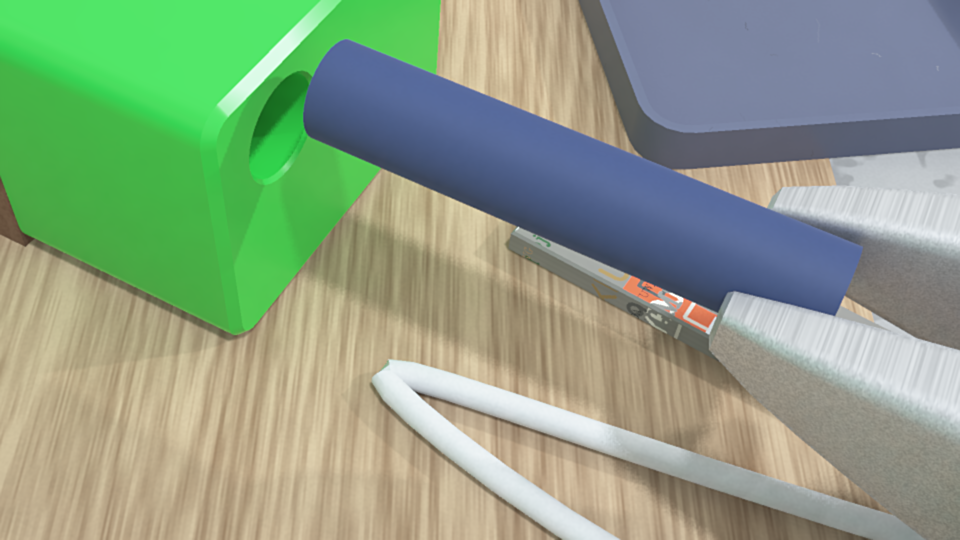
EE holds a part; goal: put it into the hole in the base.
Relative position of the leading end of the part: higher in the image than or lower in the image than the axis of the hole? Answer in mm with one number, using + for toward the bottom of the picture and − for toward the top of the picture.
-9.6
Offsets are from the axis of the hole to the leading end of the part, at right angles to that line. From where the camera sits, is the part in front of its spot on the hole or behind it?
in front
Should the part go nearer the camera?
No
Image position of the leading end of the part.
(331, 89)
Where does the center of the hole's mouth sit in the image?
(283, 128)
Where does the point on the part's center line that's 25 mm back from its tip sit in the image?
(460, 143)
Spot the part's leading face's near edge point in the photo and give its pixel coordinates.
(311, 79)
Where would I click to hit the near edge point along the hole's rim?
(259, 119)
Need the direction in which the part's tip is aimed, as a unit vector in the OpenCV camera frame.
[-0.89, -0.40, 0.23]
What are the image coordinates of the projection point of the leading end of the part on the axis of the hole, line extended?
(329, 147)
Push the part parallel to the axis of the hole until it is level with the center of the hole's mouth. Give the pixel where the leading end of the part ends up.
(284, 69)
